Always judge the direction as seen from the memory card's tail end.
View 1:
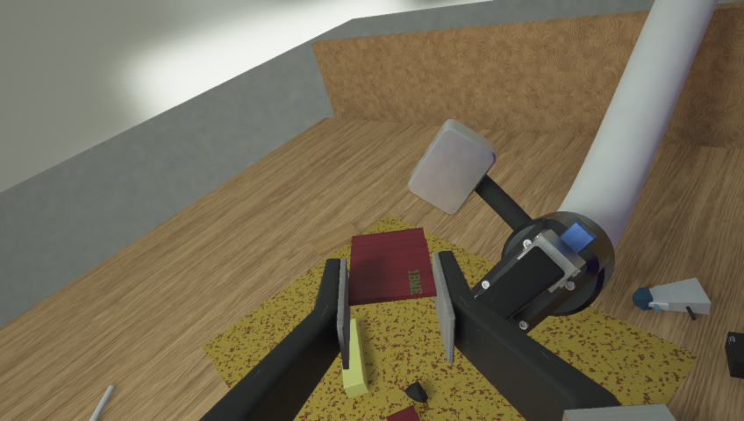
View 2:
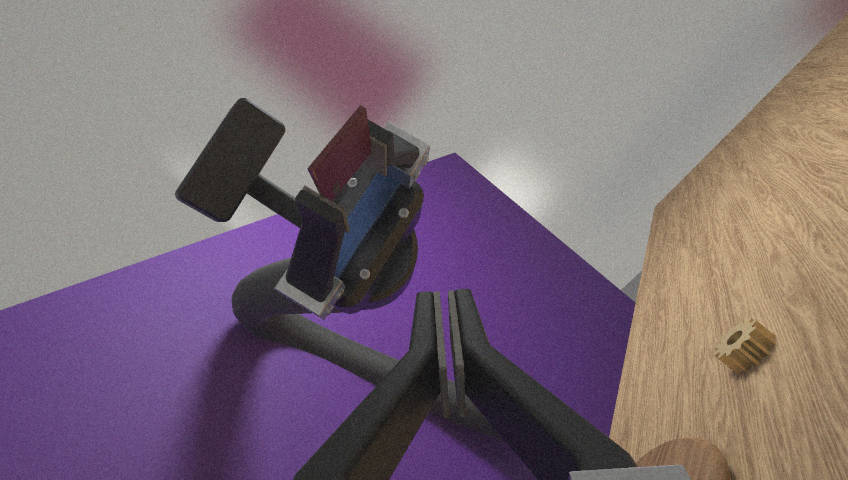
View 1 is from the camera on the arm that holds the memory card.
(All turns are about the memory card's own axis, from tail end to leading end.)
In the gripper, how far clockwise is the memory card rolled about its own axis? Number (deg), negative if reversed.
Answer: -4.9
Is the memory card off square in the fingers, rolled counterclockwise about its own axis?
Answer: Yes
